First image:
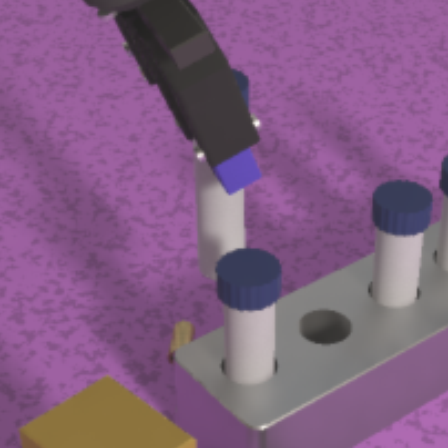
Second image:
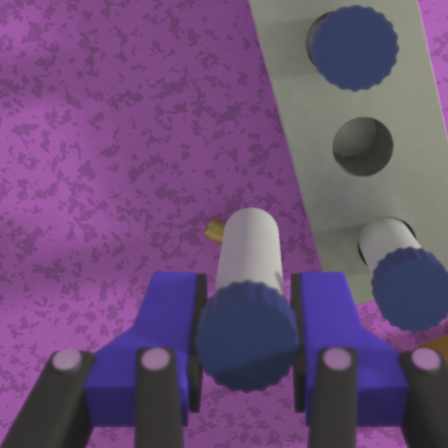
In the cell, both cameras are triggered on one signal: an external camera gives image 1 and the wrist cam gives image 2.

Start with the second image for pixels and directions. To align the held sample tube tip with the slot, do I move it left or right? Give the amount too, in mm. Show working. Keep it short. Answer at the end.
Leading end at (251, 232), slot at (362, 147)
Gap along the axis ≈ 7.3 mm
Pushed straight in, it lands at (251, 224)
Its miss has a component of 110.3 px left
Scale that way ≈ 3.64 px/mm
Offset = 110.3 / 3.64 = 30.3 mm
Answer: right, 30.3 mm

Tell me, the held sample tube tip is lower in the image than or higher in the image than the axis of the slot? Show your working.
Leading end at (251, 232), slot at (362, 147)
Gap along the axis ≈ 7.3 mm
Pushed straight in, it lands at (251, 224)
Its miss has a component of 77.7 px down in the image
Scale that way ≈ 3.54 px/mm
Offset = 77.7 / 3.54 = 21.9 mm
Answer: lower

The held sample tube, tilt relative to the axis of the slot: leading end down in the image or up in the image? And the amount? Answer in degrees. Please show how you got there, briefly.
Leading end at (251, 232)
50 mm back along its center line: (248, 310)
If it were straight, that would be at (248, 310)
The difference has a component of 0.0 px up in the image
At about 4.76 px/mm, that's 0.0 / 4.76 = 0.0 mm
Its rear end leans asin(0.0 / 50) = 0° that way
Answer: 0°
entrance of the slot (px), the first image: (324, 326)
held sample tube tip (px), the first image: (221, 267)
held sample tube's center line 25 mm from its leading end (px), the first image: (219, 201)
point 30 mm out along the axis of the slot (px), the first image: (328, 247)
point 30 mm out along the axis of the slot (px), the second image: (382, 171)
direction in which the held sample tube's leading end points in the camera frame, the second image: [0.00, -0.21, 0.98]
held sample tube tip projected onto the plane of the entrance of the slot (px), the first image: (222, 286)

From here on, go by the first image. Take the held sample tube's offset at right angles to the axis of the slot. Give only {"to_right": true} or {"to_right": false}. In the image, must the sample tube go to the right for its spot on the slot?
{"to_right": true}
